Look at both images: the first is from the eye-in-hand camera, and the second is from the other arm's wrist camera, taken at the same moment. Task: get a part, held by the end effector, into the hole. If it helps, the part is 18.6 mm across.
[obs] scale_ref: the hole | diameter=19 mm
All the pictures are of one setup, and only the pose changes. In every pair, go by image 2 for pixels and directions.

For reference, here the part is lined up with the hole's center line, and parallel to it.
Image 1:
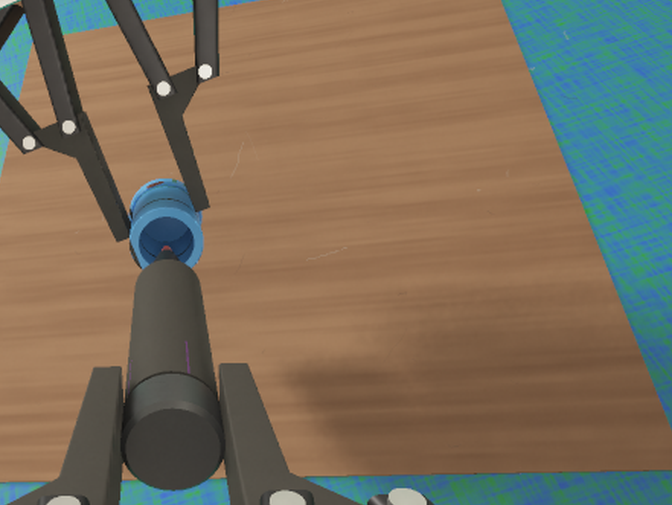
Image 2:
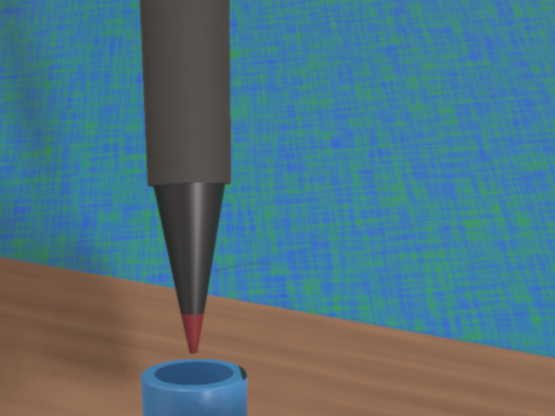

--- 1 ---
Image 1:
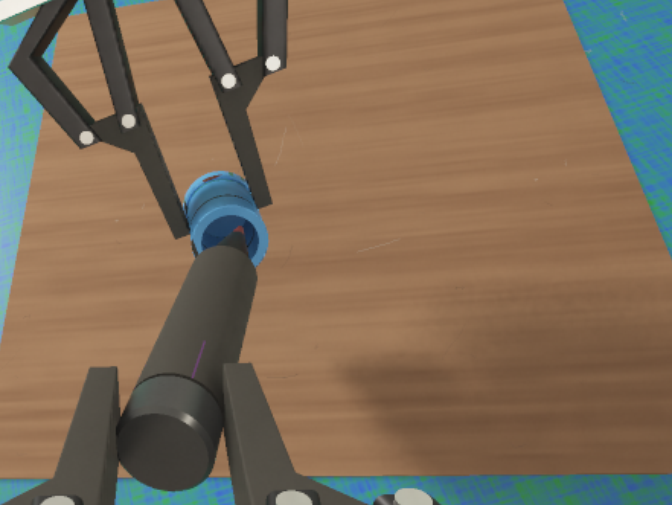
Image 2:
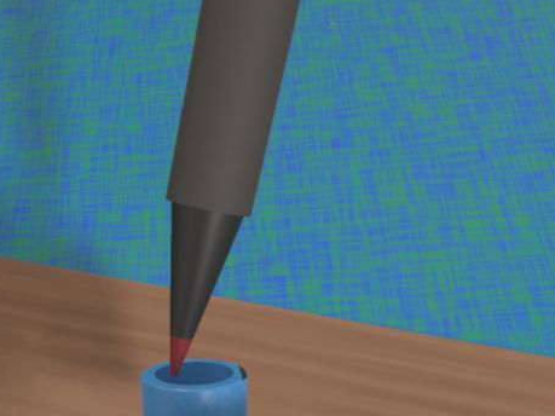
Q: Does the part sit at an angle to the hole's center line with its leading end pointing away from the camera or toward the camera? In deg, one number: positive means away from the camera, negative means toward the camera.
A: 3
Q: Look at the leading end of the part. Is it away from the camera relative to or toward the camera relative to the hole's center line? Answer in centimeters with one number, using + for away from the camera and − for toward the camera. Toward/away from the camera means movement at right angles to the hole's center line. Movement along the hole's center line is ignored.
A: -0.4
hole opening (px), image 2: (193, 372)
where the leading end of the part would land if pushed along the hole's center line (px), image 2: (173, 377)
